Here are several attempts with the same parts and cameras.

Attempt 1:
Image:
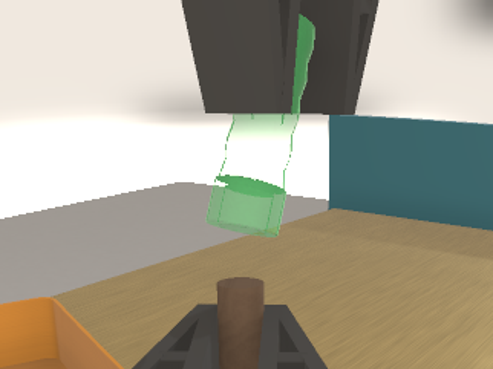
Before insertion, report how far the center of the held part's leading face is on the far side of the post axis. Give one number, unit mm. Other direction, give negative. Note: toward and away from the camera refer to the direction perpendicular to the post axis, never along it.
-1
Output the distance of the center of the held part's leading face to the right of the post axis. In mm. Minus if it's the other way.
0
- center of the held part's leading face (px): (241,229)

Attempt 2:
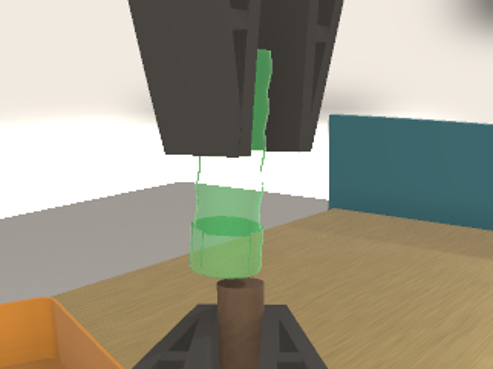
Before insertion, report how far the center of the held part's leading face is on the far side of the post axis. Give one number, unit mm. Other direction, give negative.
2
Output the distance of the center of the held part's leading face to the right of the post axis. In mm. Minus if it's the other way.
-3
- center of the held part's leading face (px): (224,268)

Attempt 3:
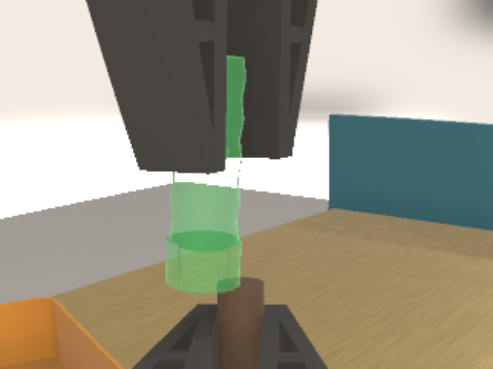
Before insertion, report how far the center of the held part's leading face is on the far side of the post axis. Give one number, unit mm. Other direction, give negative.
-3
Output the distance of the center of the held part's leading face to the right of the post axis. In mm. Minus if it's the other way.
-8
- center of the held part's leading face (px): (203,283)

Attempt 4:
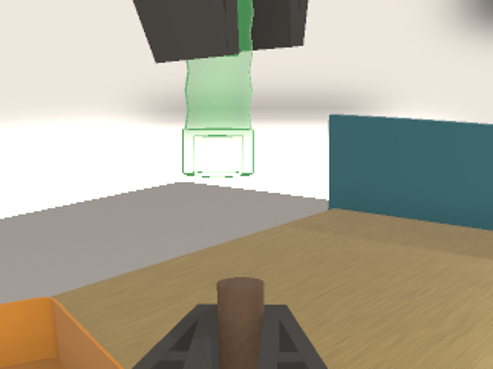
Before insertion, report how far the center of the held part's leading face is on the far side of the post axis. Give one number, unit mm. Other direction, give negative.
3
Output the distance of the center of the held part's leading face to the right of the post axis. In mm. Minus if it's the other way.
-4
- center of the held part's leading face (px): (218,174)

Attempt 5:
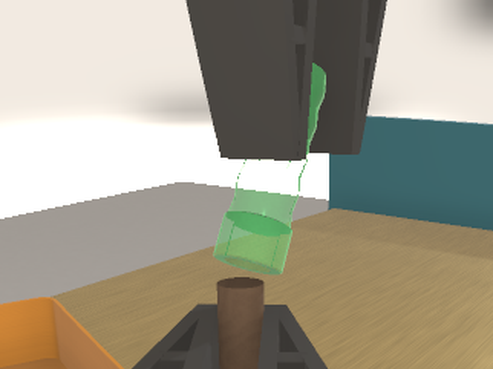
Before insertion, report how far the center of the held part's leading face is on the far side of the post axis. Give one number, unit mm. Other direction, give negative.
2
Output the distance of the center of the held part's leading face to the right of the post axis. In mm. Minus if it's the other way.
1
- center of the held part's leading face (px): (247,265)

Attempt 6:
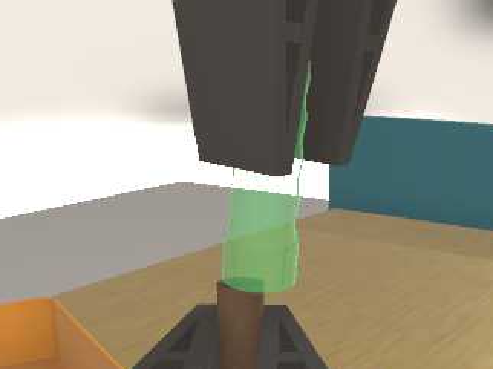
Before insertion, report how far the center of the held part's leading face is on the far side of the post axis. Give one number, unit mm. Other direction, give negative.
-3
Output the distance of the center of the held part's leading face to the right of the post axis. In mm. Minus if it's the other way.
4
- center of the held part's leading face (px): (258,281)

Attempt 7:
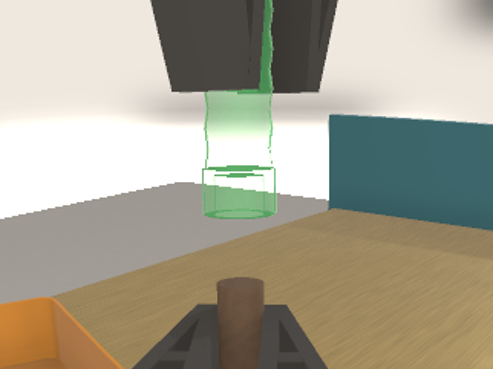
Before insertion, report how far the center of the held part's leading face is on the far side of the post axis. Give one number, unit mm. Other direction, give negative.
0
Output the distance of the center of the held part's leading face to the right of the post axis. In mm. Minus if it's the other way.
0
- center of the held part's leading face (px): (239,214)
